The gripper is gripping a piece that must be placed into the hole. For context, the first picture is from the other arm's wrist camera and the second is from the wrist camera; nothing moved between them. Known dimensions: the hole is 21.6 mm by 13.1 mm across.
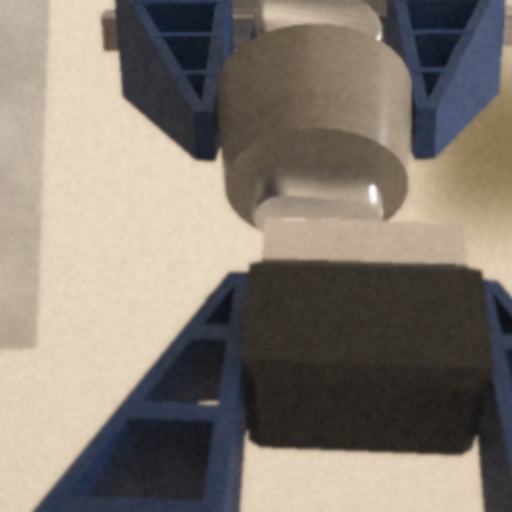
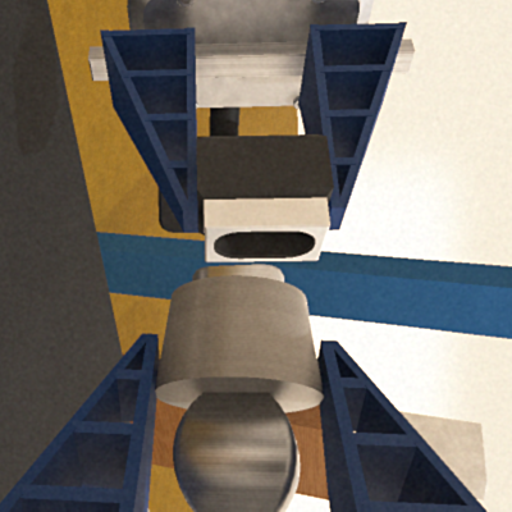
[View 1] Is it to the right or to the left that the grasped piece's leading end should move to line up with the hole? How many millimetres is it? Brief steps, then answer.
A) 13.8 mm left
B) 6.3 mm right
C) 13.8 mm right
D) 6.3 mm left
Tip at (317, 220), hole at (360, 257)
Gap along the axis ≈ 8.0 mm
Pushed straight in, it lands at (316, 265)
Its miss has a component of 44.7 px to the left
Scale that way ≈ 7.04 px/mm
Offset = 44.7 / 7.04 = 6.3 mm
=> B

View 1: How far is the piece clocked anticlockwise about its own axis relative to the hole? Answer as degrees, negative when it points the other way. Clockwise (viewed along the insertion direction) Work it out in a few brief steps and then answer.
Across its tip, its midline runs from (255, 214) to (378, 226)
Matched to the hole, that would run from (255, 220) to (379, 219)
So it's rolled about 10° anticlockwise
=> +10

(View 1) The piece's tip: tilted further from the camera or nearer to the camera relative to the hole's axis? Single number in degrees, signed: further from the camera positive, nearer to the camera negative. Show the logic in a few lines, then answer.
Tip at (317, 220)
30 mm back along its center line: (313, 78)
If it were straight, that would be at (321, 79)
The difference has a component of 1.0 px nearer to the camera
At about 4.14 px/mm, that's 1.0 / 4.14 = 0.2 mm
Its tail end leans asin(0.2 / 30) = 0° that way
=> 0

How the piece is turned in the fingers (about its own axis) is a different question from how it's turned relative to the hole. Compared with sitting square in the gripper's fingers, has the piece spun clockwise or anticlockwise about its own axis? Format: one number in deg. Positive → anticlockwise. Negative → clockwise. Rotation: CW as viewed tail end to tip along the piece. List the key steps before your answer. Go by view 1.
Across its tip, its midline runs from (255, 214) to (378, 226)
Square in the fingers, that would run from (255, 220) to (379, 219)
So it's rolled about 10° anticlockwise
=> +10

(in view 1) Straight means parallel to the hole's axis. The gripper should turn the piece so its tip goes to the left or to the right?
So the tip goes to the left.

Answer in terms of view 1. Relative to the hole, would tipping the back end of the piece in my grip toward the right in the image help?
Yes

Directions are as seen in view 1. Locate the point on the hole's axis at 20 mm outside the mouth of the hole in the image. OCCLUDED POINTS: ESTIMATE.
(359, 150)

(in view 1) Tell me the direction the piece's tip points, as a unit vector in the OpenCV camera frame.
[0.00, 0.69, -0.72]

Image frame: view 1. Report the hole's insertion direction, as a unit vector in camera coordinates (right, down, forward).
[-0.05, 0.69, -0.72]

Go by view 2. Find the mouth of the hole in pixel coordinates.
(264, 245)

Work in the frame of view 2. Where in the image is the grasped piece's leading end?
(238, 274)

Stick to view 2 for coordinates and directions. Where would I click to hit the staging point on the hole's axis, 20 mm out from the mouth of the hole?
(270, 331)

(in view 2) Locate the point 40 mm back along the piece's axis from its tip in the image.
(238, 475)

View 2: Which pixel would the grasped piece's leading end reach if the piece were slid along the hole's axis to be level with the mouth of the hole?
(236, 241)

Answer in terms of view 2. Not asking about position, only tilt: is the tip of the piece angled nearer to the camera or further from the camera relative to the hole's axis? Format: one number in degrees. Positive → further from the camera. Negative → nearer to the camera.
0

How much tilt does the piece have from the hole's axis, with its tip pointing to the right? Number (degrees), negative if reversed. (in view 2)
+3

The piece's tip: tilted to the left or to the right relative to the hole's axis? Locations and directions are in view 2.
right
